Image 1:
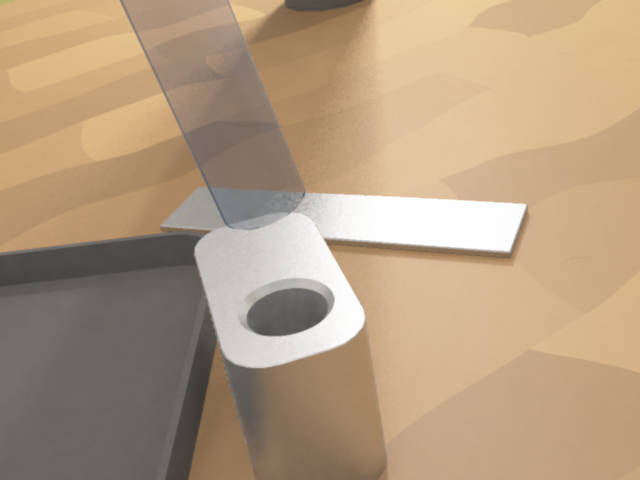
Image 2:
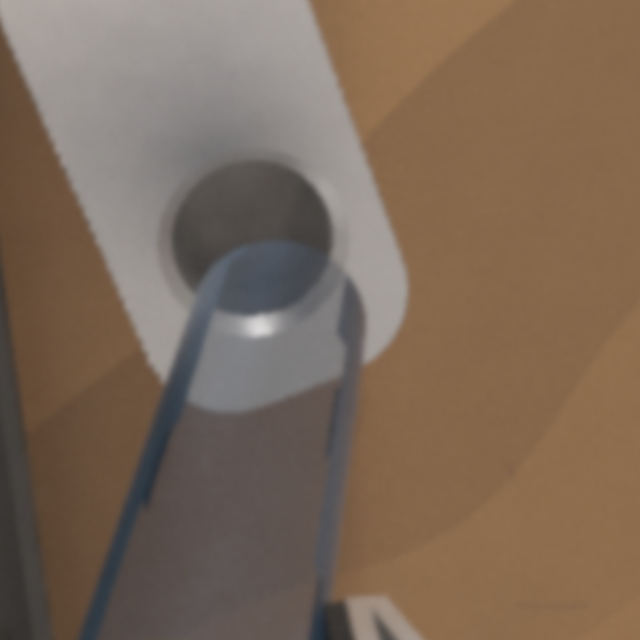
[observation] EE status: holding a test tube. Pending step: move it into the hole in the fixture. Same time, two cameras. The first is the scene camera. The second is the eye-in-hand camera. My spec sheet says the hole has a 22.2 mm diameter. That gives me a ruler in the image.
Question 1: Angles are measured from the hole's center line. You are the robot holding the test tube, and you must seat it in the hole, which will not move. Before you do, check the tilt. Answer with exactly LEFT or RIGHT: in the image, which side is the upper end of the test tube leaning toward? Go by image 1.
LEFT

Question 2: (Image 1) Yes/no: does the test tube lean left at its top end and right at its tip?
yes

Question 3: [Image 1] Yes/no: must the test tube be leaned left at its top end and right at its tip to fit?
no

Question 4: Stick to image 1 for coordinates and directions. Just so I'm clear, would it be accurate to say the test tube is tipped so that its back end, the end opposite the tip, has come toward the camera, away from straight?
No
